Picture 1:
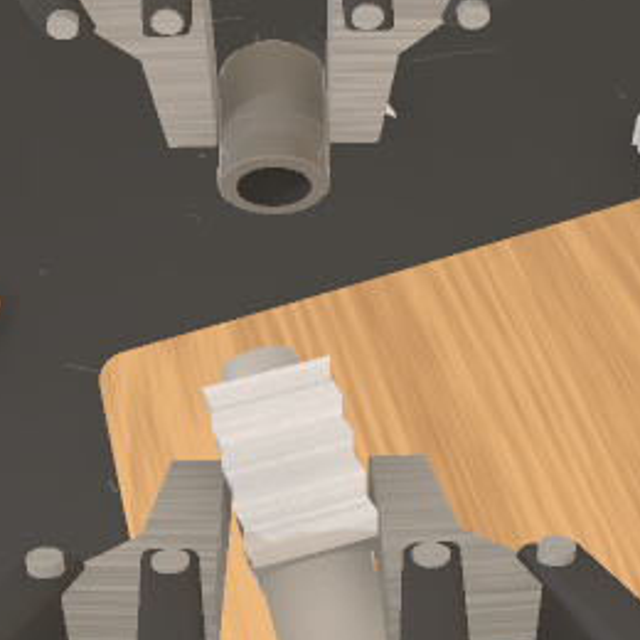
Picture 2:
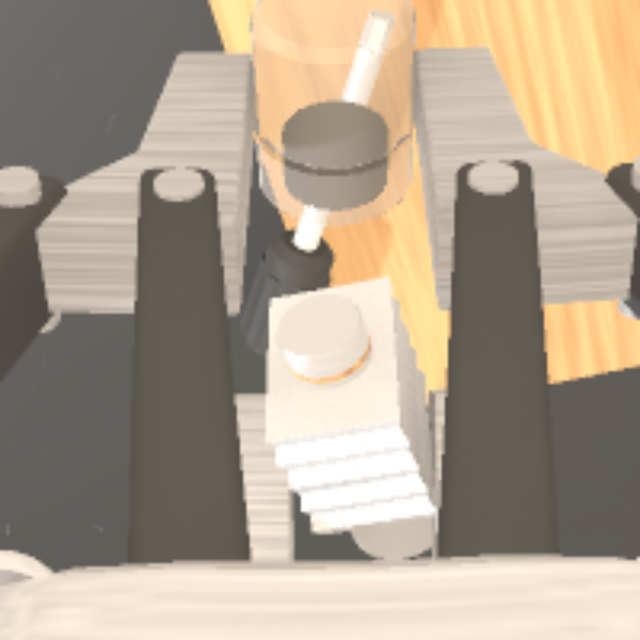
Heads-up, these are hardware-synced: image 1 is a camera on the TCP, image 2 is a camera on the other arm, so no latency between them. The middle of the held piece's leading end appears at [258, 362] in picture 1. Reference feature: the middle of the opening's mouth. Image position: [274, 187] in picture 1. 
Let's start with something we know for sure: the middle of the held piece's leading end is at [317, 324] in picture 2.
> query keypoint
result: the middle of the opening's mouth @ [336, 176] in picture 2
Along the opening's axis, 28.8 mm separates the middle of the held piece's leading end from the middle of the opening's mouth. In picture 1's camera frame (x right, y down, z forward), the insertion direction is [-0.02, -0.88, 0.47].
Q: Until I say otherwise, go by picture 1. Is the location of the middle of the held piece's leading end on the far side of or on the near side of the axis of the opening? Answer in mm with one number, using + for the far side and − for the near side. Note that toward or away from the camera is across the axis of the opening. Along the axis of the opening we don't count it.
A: 2.9
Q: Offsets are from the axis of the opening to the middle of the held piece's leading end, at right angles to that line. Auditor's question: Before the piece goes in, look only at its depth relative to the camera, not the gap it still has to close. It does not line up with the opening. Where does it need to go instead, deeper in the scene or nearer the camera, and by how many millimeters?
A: Nearer the camera, 2.9 mm
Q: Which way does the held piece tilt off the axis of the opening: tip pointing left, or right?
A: Left
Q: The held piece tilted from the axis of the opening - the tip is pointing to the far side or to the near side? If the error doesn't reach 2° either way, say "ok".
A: ok
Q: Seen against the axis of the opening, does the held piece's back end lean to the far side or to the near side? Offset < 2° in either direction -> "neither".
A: neither
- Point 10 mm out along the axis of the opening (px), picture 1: [274, 242]
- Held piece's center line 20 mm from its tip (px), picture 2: [355, 413]
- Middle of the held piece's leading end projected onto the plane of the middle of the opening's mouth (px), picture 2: [311, 161]
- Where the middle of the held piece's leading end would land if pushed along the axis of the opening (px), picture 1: [257, 196]
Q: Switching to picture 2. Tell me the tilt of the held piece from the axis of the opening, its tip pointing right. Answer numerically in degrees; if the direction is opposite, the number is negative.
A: -13.9
